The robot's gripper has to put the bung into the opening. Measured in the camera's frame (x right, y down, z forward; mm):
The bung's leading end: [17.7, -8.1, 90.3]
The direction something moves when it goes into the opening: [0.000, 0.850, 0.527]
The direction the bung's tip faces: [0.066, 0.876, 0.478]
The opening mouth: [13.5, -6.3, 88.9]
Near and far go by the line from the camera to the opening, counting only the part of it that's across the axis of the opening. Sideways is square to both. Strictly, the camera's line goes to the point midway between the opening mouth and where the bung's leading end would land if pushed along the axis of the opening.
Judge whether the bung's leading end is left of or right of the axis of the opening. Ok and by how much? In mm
3.7 mm right
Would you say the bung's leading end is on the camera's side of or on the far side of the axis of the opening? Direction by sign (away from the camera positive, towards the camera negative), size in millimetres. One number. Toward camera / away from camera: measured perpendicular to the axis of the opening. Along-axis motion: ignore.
2.9
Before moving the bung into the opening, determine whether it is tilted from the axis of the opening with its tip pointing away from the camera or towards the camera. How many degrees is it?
2° towards
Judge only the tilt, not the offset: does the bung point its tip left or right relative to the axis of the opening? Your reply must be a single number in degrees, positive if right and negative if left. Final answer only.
4
